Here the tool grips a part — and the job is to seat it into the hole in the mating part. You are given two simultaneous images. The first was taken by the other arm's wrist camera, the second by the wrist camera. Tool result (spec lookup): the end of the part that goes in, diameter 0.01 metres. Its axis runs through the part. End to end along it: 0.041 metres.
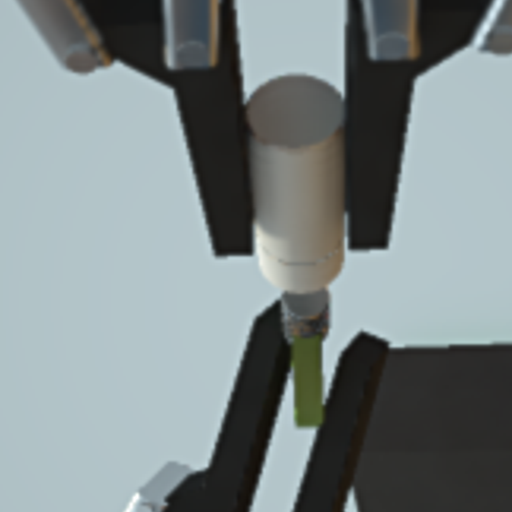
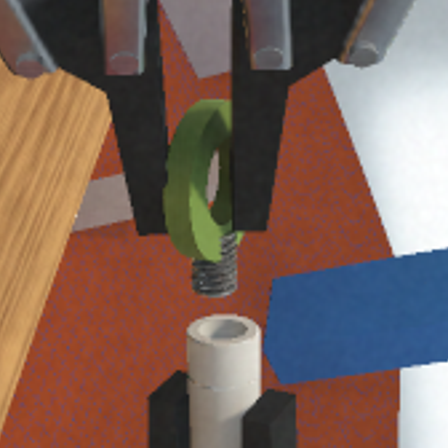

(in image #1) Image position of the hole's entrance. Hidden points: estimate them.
[301, 257]

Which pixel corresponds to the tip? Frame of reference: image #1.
[306, 297]

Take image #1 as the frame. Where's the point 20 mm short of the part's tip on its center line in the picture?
[306, 343]

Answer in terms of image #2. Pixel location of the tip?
[214, 289]

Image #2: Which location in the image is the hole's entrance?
[222, 329]

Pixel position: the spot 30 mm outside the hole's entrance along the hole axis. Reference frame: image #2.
[219, 198]

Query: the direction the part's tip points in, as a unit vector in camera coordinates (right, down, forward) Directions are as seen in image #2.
[0.01, 0.93, 0.37]

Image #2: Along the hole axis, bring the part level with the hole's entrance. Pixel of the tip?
[215, 333]

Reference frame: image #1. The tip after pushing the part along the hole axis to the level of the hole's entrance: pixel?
[305, 269]

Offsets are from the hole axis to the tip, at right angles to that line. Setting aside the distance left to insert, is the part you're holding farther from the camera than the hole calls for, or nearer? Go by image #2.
Nearer

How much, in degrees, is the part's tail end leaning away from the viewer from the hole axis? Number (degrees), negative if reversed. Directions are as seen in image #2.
0

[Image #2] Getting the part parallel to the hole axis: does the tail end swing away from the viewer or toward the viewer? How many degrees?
0°

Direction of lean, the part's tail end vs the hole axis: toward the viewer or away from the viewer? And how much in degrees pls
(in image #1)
1° away
